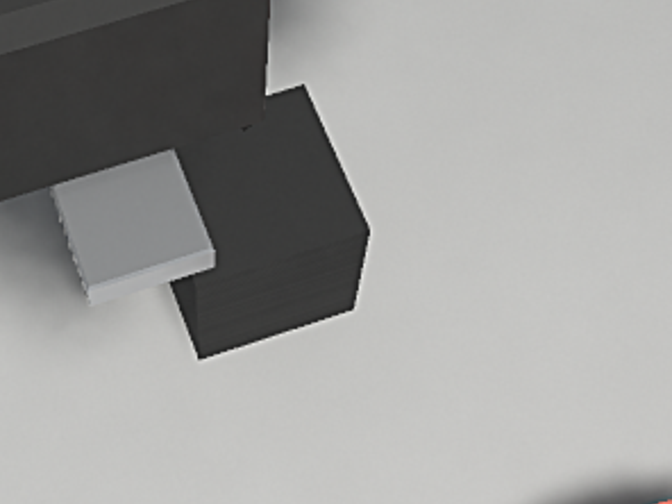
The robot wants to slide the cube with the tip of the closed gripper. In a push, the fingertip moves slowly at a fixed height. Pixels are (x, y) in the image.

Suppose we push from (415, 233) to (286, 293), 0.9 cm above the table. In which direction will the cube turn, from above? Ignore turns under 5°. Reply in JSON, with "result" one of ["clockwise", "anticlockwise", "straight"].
{"result": "clockwise"}
